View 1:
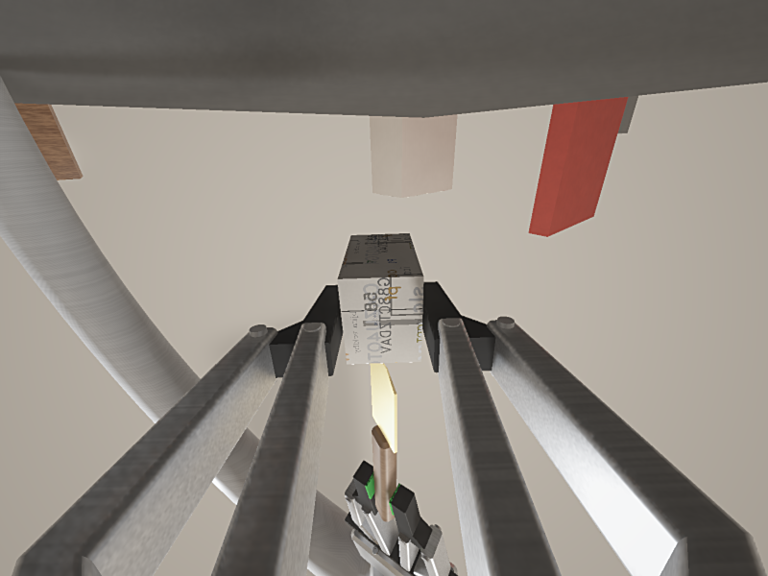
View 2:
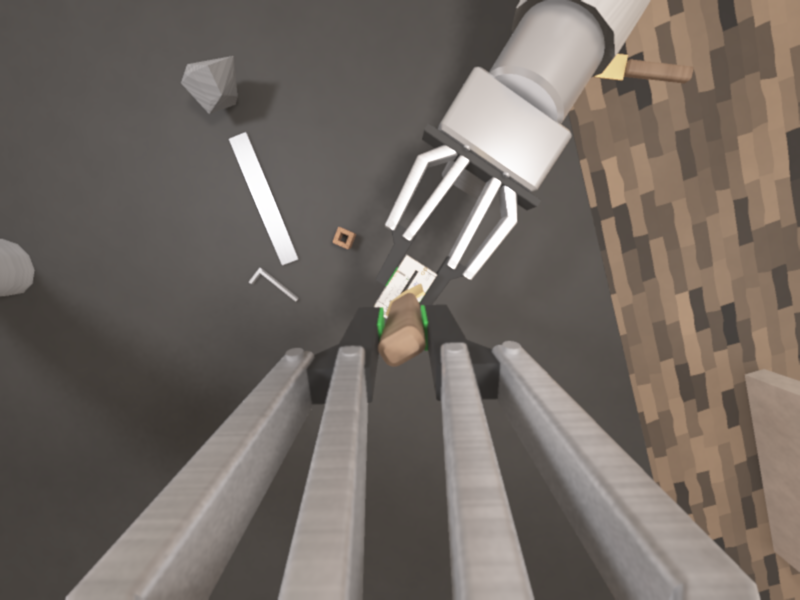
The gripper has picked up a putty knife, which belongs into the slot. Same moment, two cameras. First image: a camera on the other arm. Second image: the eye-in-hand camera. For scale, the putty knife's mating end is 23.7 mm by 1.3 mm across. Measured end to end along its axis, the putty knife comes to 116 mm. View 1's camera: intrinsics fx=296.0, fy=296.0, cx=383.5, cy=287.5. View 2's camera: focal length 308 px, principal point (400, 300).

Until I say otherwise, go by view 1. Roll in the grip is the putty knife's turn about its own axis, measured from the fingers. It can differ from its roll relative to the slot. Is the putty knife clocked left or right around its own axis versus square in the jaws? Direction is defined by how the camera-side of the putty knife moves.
Left

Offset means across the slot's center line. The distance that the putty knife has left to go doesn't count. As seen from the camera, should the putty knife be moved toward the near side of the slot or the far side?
near

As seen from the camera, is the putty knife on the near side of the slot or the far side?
far

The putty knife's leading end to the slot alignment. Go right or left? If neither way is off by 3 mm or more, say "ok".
ok

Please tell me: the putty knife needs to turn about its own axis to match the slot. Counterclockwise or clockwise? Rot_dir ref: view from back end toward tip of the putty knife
Counterclockwise

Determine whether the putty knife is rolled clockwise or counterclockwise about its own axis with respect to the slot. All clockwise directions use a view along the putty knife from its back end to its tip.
Clockwise

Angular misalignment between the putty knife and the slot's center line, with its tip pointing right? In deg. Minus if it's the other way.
1

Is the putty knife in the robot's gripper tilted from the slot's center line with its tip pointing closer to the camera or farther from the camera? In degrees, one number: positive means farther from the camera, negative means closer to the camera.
-1
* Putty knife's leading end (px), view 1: (382, 362)
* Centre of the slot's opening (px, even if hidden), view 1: (381, 334)
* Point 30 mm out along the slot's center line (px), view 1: (383, 389)
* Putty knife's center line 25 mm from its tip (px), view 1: (383, 403)
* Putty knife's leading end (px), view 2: (406, 291)
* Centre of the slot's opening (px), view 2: (407, 285)
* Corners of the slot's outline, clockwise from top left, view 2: (415, 269), (419, 271), (400, 300), (396, 298)
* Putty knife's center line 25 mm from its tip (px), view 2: (405, 297)
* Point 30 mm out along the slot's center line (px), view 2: (408, 291)
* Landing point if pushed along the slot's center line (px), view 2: (405, 287)
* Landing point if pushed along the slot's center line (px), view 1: (380, 330)
